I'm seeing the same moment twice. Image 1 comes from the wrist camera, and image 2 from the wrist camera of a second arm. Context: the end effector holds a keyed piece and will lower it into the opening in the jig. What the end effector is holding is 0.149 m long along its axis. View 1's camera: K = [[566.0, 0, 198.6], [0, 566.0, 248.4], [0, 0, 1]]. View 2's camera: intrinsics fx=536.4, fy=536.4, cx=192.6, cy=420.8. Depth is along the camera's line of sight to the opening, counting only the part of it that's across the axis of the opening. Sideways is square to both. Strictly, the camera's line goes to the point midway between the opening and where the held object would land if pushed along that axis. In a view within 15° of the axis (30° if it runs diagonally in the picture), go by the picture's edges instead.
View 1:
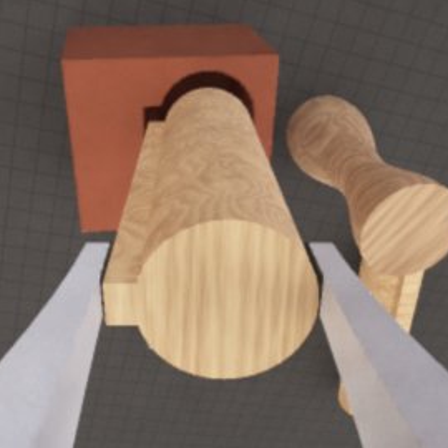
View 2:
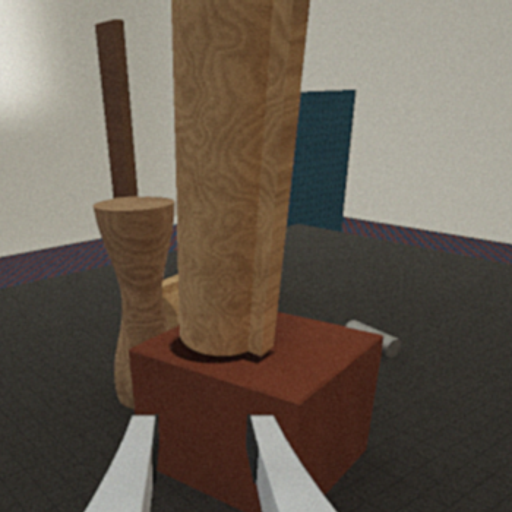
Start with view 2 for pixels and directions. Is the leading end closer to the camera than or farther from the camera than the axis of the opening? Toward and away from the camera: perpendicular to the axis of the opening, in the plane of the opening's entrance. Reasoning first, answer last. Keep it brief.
View 2: leading end at (221, 332), opening at (215, 343)
View 1: leading end at (208, 133), opening at (207, 120)
Let g be the gap along the axis, d the offset away from view 2's camera, and s the offset to the right in view 2
s ≈ 2.8 mm
In view 2 it looks 5.3 mm out along the axis: 0.92 g + 0.39 d = 5.3
In view 1 it looks 5.5 mm out along the axis: 0.37 g + 0.91 d + 0.2 s = 5.5
Solving: g = 4.2 mm, d = 3.7 mm
Answer: farther
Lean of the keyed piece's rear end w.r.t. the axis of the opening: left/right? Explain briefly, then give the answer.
Leading end at (221, 332)
50 mm back along its center line: (224, 231)
If it were straight, that would be at (220, 225)
The difference has a component of 4.1 px right
At about 2.31 px/mm, that's 4.1 / 2.31 = 1.8 mm
Its rear end leans asin(1.8 / 50) = 2° that way, so its leading end points left
Answer: right
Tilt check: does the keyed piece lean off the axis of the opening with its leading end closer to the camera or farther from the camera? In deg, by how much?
10° farther
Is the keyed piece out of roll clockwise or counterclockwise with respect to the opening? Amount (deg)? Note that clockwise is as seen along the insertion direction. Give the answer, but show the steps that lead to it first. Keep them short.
Across its leading end, its midline runs from (184, 317) to (261, 348)
Matched to the opening, that would run from (184, 317) to (261, 348)
So it's rolled about 0°
Answer: 0°
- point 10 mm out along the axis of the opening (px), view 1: (210, 128)
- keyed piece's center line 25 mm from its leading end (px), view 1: (209, 148)
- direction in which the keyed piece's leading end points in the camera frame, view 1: [-0.01, -0.44, 0.90]
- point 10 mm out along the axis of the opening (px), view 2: (215, 324)
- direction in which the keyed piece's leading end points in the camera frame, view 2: [0.01, 0.75, 0.66]
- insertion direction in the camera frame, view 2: [0.04, 0.86, 0.52]
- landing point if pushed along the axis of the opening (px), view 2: (221, 340)
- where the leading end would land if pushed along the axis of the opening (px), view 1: (206, 130)
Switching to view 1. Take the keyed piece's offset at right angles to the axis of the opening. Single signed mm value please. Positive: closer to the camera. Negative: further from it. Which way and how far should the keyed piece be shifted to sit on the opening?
4.2
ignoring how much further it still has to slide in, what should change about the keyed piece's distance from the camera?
make it closer
